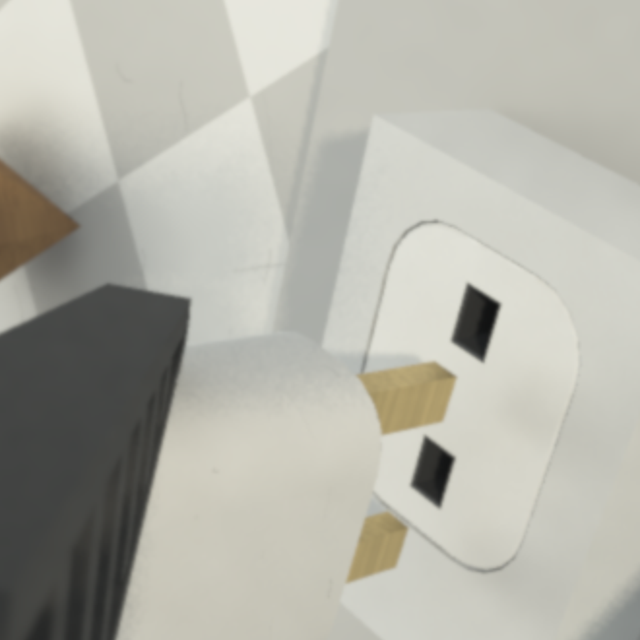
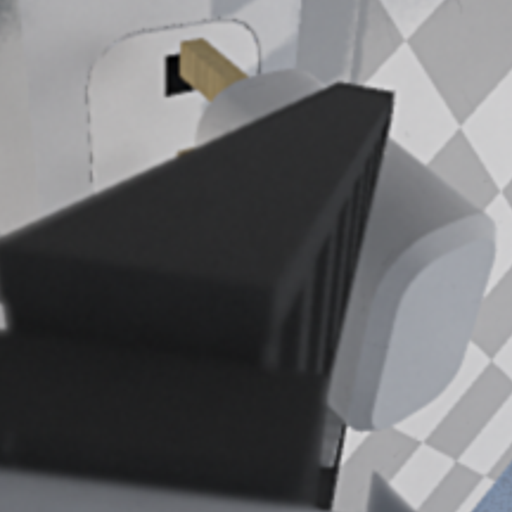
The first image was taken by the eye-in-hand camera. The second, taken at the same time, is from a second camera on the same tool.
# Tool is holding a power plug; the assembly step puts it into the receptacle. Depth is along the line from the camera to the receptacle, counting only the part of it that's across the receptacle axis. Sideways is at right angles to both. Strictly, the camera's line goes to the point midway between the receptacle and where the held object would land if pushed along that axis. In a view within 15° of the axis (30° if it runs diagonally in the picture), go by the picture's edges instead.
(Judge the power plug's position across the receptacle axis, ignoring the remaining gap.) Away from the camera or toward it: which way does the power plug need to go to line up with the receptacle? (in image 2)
away
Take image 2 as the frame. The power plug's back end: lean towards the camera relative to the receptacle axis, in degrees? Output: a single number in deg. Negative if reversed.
-2
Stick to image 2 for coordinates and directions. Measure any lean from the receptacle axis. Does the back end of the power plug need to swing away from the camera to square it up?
No
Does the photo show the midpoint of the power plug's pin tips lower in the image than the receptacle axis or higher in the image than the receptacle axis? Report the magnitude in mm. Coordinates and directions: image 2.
3.1 mm higher
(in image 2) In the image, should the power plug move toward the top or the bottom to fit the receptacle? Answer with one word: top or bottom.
bottom
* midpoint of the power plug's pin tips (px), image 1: [417, 467]
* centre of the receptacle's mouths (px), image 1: [453, 400]
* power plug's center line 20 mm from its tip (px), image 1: [296, 497]
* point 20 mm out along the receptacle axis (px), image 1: [335, 431]
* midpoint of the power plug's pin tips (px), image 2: [187, 110]
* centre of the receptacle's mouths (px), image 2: [180, 126]
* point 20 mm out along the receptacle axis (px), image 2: [241, 180]
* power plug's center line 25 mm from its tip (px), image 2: [270, 186]
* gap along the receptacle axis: 6.1 mm
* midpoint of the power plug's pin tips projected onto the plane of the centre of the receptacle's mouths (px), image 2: [169, 94]
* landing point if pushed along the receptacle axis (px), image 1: [450, 456]
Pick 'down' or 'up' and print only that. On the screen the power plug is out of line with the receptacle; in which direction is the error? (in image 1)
down
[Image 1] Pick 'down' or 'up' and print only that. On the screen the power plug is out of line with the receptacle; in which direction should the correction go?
up
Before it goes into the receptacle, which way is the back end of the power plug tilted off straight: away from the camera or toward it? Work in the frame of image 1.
The back end is tilted 2° toward the camera.
